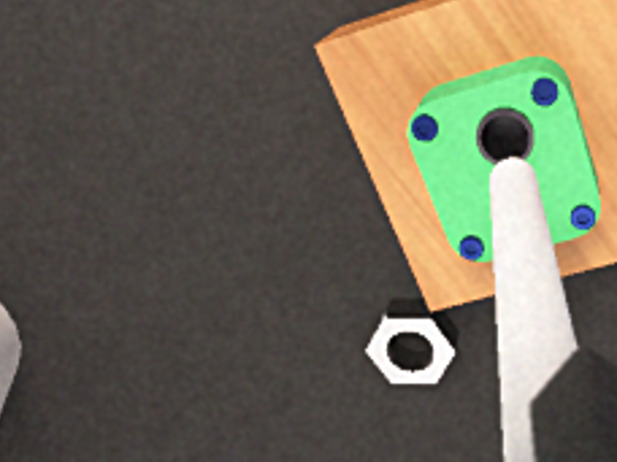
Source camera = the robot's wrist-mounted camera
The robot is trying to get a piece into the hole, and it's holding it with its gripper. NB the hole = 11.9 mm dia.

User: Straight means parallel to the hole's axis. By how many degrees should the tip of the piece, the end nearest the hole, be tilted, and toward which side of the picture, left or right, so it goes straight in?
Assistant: 5° to the right

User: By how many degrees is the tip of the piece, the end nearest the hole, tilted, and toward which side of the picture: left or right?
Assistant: 5° to the left

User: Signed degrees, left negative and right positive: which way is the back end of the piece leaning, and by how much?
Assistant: +5°

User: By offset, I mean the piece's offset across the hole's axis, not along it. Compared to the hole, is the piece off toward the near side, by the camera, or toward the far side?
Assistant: Toward the near side, 2.9 mm.

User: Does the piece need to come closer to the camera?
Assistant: No.

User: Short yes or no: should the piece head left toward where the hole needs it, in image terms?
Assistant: Yes

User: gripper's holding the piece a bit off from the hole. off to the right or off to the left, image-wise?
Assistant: to the right

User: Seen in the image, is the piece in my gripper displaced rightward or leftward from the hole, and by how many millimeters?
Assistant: Rightward, 3.6 mm

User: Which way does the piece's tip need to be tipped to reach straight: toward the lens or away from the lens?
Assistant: Toward the lens, by 5°.

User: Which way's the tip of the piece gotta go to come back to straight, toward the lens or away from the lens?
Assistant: Toward

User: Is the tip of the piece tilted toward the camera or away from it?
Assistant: away
